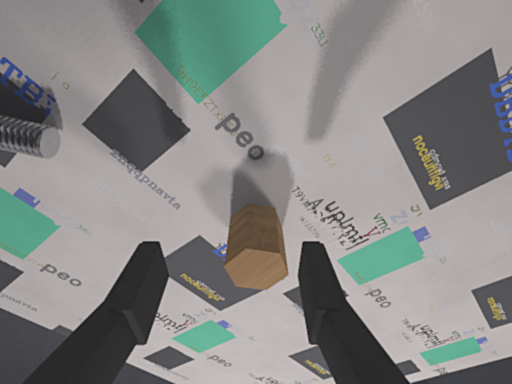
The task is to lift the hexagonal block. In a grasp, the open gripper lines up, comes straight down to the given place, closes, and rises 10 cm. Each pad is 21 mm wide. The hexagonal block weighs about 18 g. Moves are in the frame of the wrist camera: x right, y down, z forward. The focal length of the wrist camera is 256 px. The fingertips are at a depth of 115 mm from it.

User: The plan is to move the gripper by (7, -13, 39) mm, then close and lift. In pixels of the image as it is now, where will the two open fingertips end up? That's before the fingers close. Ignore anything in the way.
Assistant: (200, 221) and (300, 221)

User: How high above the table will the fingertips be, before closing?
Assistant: 9 mm

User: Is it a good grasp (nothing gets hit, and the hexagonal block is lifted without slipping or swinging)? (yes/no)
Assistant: yes

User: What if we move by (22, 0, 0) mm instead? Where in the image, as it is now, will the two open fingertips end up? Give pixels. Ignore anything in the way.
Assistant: (214, 259) and (348, 259)

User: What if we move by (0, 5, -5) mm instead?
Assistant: (161, 273) and (301, 273)
